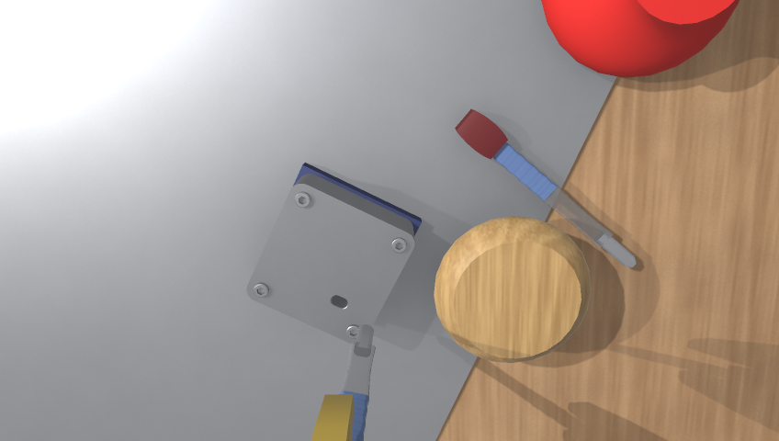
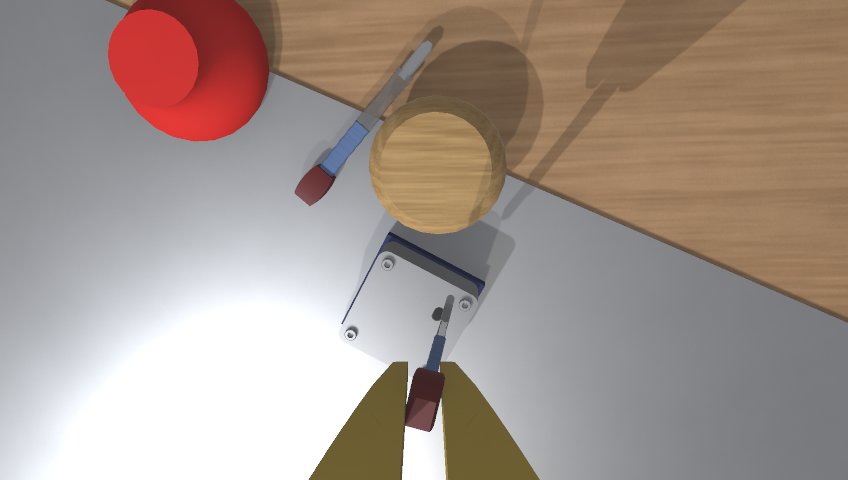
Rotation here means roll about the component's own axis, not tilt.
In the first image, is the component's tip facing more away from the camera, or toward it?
away
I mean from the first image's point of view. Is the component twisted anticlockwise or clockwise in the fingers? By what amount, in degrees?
clockwise, 12°
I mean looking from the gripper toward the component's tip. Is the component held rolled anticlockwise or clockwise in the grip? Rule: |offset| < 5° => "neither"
clockwise
